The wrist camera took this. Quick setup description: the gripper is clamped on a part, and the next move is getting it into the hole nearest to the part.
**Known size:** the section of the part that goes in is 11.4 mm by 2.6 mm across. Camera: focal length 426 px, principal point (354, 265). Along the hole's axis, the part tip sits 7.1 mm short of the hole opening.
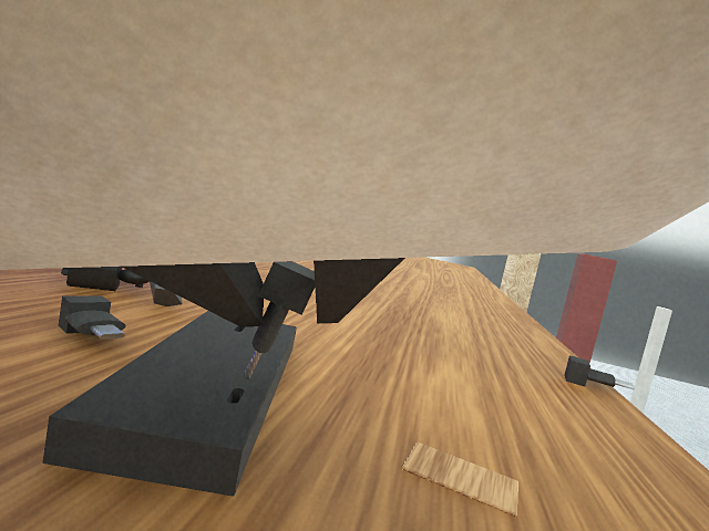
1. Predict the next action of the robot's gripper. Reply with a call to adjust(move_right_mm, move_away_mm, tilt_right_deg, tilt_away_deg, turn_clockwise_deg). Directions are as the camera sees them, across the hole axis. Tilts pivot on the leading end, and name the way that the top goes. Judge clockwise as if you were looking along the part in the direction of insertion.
adjust(-3.0, -4.5, -14, 3, 4)

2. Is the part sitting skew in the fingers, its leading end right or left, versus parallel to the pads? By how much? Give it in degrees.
Left, 27 degrees

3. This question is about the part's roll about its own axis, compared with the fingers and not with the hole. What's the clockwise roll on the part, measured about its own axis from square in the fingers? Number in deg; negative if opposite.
+1
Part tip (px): (248, 373)
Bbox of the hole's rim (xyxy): [226, 388, 244, 403]
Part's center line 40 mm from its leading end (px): (293, 276)
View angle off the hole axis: 65 degrees
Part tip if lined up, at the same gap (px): (239, 376)
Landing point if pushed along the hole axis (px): (245, 391)
